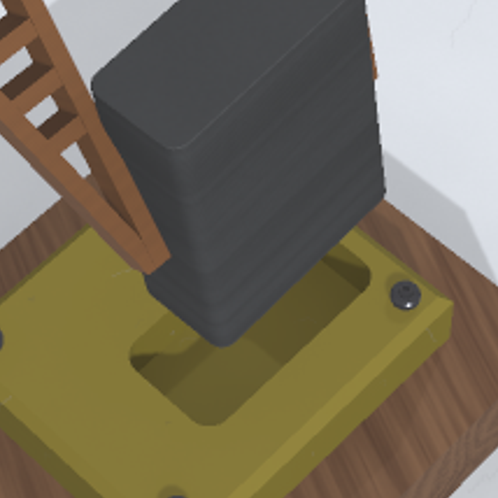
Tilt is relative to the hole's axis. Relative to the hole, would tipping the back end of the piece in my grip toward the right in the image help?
Yes
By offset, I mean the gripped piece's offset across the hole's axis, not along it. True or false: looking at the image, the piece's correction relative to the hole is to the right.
False
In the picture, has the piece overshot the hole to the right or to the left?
It has overshot to the right.
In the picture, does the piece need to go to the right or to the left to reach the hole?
It needs to go to the left.
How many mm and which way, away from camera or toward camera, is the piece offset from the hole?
1.8 mm toward the camera.
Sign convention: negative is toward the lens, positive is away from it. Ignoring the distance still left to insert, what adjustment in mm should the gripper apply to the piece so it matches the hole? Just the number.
1.8
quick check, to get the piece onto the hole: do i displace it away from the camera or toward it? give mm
away from the camera, 1.8 mm
